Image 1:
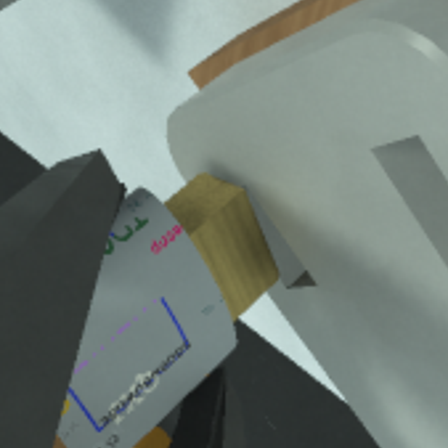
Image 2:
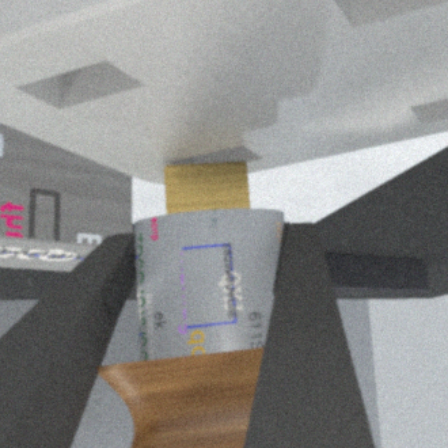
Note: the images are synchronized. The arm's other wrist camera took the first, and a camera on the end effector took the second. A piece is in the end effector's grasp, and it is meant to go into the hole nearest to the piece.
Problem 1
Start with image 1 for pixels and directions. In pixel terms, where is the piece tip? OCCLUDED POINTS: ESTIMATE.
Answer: [243, 224]

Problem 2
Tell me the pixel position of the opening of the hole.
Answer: [267, 239]

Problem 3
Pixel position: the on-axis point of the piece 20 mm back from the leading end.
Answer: [148, 310]

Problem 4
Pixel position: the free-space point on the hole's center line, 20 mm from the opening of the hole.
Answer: [172, 322]

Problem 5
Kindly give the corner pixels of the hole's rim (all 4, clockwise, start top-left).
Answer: [217, 193], [245, 184], [317, 285], [286, 288]

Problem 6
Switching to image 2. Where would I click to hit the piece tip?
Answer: [207, 169]

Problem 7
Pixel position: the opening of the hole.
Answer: [216, 160]

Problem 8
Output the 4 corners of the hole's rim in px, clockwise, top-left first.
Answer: [169, 161], [242, 145], [263, 158], [194, 173]

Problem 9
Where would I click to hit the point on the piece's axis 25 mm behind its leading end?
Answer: [214, 273]

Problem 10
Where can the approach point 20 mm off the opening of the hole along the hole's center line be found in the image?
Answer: [219, 244]

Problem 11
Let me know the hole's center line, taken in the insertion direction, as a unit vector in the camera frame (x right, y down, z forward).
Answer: [-0.09, -0.97, 0.23]

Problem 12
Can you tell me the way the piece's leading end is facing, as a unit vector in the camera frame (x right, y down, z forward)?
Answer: [-0.12, -0.97, 0.21]

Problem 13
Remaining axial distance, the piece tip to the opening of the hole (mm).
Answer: 1 mm

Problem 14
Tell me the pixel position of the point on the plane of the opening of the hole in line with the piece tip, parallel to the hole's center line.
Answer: [207, 165]

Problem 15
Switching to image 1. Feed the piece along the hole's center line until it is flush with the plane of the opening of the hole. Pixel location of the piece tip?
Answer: [248, 220]

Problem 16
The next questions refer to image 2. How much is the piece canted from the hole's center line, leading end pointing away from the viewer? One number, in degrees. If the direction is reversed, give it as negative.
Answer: -1

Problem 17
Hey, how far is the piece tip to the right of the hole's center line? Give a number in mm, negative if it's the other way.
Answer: -2

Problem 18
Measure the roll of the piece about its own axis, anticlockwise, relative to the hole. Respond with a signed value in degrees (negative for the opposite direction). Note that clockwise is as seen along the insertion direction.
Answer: -29

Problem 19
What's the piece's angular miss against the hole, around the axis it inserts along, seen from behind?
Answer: 29 degrees clockwise

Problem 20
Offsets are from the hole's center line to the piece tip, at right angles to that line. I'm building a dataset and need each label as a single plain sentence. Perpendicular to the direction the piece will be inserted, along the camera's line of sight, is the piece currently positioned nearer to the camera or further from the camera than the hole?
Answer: It is positioned further from the camera.

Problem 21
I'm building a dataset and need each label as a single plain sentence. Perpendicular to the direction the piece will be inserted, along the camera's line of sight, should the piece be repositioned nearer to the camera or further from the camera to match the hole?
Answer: It should be repositioned nearer to the camera.

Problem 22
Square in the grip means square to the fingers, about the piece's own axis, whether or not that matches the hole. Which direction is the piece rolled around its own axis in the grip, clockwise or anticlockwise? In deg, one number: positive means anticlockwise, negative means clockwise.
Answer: -11

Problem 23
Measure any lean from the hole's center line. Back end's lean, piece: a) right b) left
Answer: a
